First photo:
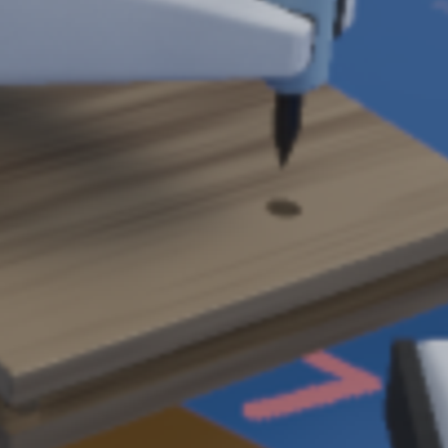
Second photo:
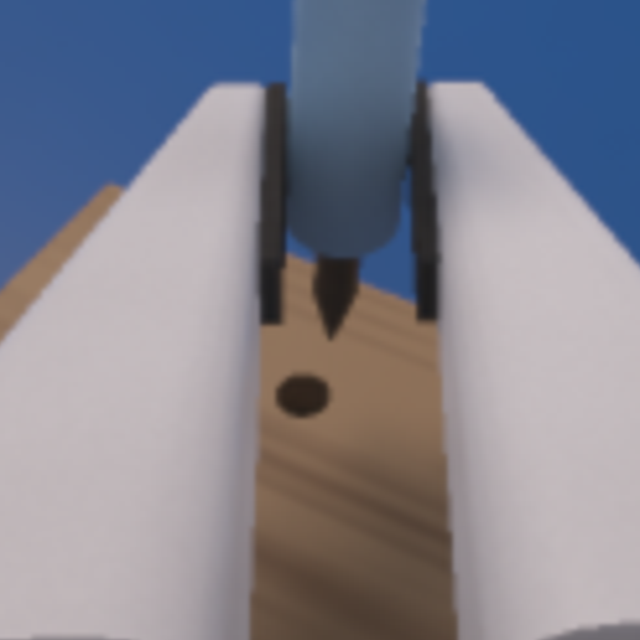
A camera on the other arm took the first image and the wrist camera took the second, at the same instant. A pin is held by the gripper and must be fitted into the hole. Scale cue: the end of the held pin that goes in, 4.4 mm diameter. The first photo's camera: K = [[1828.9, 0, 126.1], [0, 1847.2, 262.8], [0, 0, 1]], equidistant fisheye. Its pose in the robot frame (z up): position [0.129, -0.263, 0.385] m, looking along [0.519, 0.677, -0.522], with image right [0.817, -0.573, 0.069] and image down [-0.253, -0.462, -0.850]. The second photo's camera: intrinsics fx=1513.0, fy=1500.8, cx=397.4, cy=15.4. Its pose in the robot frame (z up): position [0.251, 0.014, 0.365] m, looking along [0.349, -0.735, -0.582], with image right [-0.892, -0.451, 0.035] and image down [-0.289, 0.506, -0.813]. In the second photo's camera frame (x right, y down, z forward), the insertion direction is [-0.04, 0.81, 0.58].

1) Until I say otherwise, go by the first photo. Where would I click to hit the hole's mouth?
[282, 208]

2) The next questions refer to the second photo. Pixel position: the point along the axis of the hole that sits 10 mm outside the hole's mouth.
[303, 328]

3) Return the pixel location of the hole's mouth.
[303, 395]

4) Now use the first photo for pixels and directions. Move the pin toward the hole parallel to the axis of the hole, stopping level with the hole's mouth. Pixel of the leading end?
[276, 215]

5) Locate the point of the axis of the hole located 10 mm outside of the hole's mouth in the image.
[289, 152]

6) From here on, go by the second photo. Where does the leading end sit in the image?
[331, 337]

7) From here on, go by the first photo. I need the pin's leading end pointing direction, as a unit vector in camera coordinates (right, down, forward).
[-0.05, 0.83, 0.56]

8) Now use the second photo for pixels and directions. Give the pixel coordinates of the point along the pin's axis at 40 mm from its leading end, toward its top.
[358, 14]

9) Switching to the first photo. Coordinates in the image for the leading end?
[282, 167]

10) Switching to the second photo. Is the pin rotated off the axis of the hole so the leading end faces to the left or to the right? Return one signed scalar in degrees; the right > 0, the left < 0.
-3

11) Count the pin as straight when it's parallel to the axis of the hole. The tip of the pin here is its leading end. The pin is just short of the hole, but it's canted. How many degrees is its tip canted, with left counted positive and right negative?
+3°

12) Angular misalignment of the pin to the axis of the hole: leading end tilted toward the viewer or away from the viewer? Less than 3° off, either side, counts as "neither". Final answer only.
neither

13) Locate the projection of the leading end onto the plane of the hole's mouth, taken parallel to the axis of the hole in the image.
[330, 395]

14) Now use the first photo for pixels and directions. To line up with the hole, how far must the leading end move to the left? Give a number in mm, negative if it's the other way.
-0.9
